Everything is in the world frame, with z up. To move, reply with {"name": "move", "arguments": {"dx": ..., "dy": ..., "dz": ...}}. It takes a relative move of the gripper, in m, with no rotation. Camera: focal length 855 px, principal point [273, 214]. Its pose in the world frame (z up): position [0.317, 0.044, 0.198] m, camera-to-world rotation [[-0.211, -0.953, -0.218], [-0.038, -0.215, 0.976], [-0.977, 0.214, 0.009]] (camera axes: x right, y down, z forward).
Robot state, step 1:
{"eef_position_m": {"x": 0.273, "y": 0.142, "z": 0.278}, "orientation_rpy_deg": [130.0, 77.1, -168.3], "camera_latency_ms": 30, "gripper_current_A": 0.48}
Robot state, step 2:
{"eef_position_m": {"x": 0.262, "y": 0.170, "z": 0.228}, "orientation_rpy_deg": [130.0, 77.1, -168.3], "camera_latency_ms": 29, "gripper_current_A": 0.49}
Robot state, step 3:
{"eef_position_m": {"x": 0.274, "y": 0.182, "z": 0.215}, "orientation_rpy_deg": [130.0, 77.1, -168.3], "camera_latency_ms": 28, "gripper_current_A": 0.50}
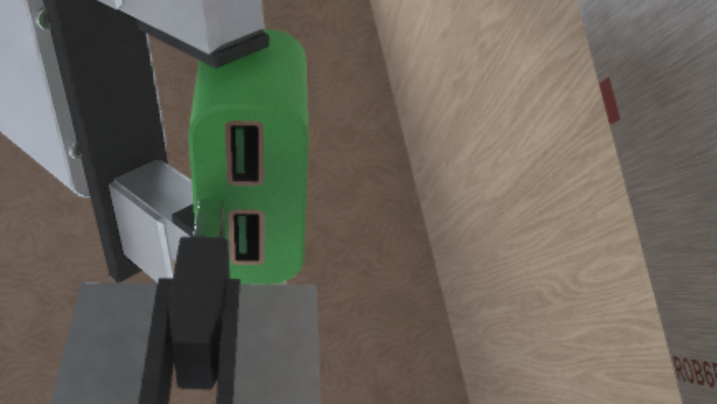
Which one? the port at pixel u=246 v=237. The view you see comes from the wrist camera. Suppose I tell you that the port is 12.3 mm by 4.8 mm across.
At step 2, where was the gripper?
{"x": 0.262, "y": 0.170, "z": 0.228}
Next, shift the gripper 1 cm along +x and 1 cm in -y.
{"name": "move", "arguments": {"dx": 0.010, "dy": -0.010, "dz": 0.000}}
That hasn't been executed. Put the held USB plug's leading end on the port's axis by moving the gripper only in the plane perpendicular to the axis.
{"name": "move", "arguments": {"dx": -0.006, "dy": 0.002, "dz": -0.005}}
